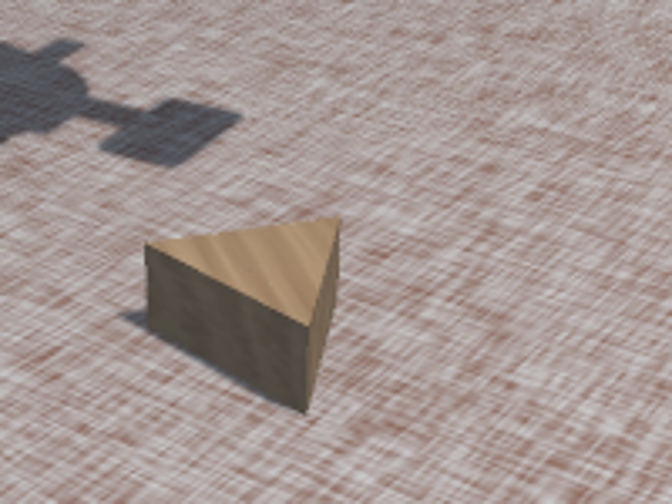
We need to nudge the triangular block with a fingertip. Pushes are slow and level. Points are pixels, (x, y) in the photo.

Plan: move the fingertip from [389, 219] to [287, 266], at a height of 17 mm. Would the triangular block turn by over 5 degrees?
Yes.
